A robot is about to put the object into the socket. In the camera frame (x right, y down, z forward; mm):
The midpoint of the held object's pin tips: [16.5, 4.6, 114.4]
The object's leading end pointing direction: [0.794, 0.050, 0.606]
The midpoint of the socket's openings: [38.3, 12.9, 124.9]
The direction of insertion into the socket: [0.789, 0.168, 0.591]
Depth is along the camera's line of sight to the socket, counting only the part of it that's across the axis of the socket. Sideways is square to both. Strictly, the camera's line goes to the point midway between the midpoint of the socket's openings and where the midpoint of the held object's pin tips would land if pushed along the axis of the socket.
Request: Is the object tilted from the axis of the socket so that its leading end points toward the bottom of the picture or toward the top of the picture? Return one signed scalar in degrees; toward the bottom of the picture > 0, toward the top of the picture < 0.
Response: -7

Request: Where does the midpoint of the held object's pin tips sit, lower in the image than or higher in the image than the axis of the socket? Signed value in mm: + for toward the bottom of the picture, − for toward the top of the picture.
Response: -4

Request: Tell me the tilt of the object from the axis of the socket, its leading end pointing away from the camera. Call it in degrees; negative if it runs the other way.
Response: 1

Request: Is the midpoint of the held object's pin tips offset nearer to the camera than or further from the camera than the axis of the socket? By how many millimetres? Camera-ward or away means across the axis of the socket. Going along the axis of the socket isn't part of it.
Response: 5 mm further
